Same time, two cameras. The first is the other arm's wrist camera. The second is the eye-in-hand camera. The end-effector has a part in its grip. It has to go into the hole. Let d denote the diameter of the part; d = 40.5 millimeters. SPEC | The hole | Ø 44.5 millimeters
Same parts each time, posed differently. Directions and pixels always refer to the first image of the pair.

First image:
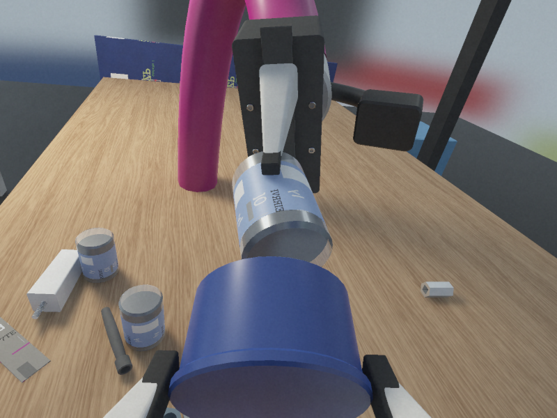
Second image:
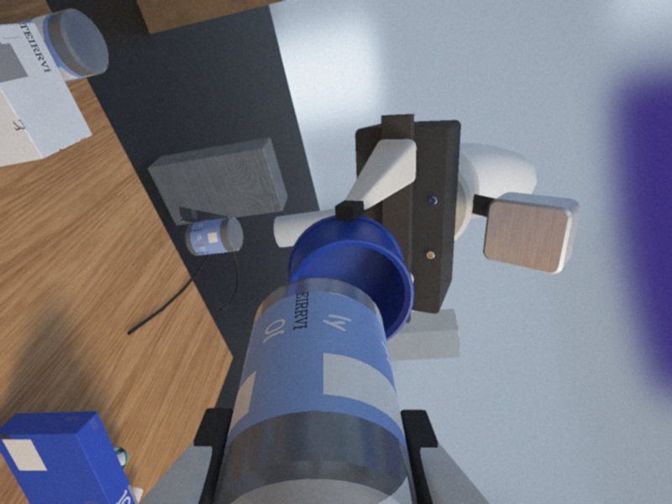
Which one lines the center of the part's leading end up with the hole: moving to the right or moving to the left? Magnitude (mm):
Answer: Left, 6.6 mm
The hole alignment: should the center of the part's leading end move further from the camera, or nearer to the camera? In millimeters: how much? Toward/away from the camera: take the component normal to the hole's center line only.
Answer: Nearer, 12.4 mm

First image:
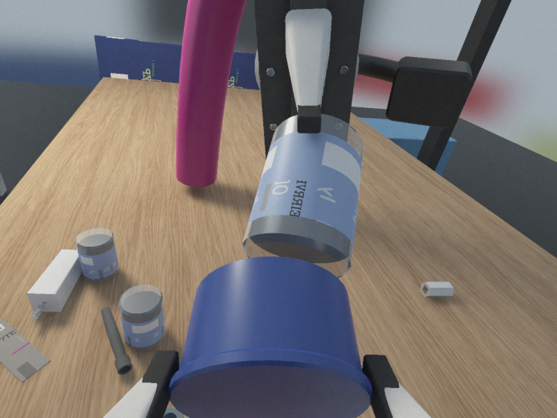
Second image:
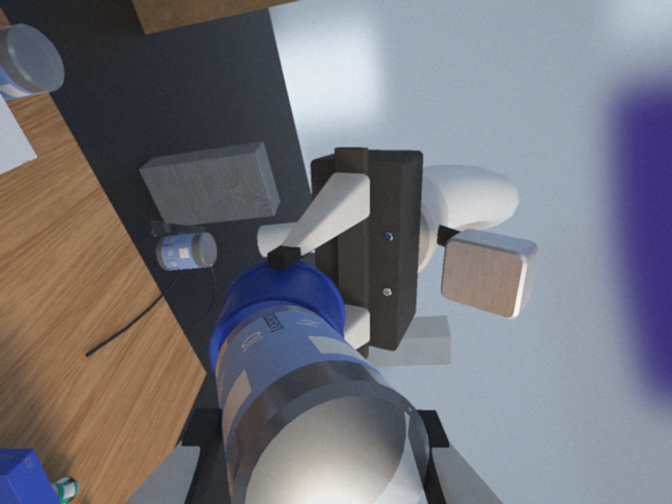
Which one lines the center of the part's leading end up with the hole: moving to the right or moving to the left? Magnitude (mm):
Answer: Left, 8.1 mm
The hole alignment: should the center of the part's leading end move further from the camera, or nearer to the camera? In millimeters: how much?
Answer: Further, 2.5 mm
